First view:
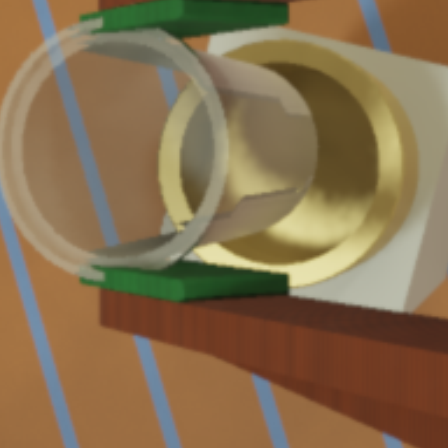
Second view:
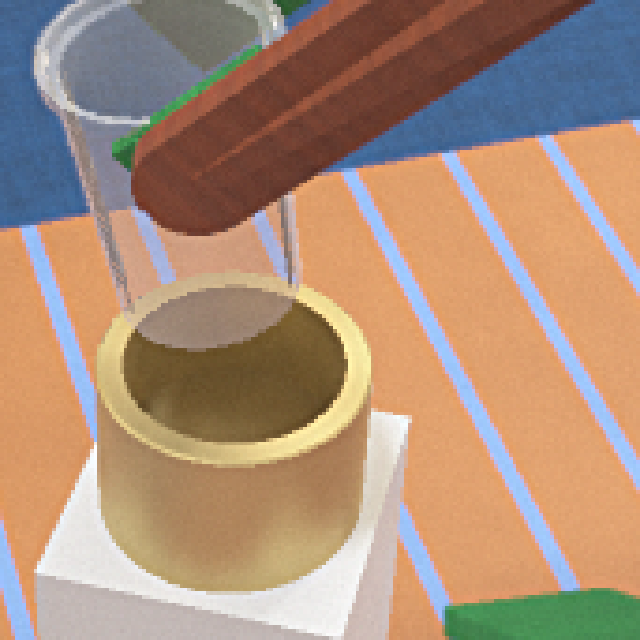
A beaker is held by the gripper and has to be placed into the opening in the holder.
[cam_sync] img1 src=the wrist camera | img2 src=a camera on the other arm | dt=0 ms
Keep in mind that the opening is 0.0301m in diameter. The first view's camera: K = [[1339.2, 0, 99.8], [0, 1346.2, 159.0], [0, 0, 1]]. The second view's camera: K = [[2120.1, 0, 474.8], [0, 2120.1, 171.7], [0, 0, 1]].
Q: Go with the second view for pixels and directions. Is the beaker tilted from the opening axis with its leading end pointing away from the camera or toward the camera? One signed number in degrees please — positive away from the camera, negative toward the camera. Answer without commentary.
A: +1
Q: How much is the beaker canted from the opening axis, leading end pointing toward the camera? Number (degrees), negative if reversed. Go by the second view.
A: -1
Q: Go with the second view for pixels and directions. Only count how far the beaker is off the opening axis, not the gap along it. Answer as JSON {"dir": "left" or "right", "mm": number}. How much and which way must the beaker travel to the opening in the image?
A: {"dir": "right", "mm": 3}
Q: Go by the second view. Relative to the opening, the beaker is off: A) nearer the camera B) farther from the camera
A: B
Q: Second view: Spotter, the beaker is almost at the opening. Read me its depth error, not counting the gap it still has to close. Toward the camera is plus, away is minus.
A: -2 mm
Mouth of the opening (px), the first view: [277, 164]
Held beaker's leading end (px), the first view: [235, 149]
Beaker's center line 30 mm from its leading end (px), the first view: [142, 149]
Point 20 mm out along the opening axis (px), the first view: [249, 162]
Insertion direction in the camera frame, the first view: [0.31, 0.02, 0.95]
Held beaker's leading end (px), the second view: [210, 283]
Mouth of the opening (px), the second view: [235, 362]
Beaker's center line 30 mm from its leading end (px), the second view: [173, 106]
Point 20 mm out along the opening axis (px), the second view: [238, 249]
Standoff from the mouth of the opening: 12 mm
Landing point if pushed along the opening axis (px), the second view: [209, 351]
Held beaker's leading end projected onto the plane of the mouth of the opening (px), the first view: [253, 151]
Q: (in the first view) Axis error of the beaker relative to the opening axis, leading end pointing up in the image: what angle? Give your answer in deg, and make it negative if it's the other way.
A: +1
